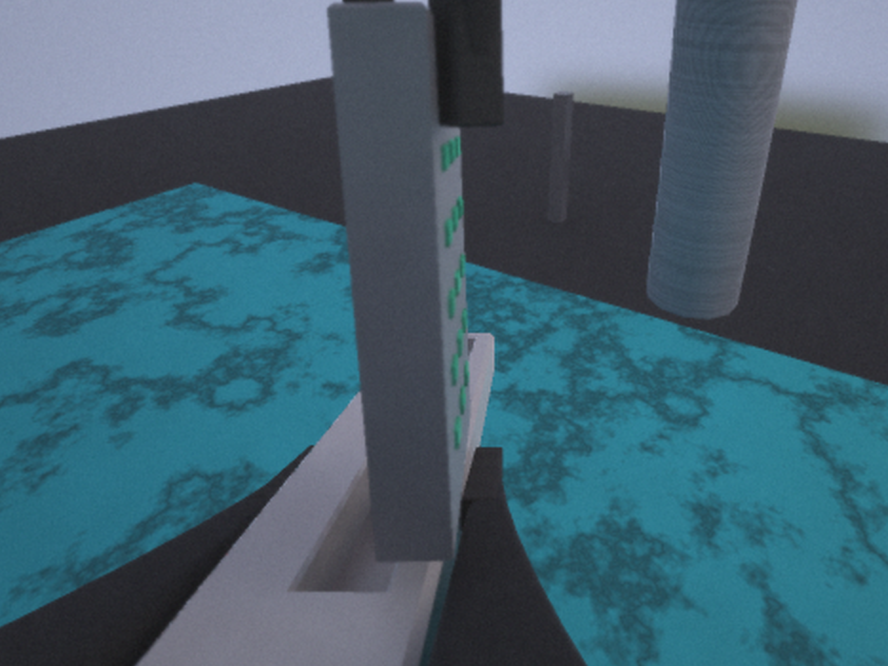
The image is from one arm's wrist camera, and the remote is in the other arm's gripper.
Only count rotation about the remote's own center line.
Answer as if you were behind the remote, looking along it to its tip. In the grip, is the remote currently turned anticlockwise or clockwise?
Clockwise

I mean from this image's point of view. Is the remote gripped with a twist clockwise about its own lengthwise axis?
Yes
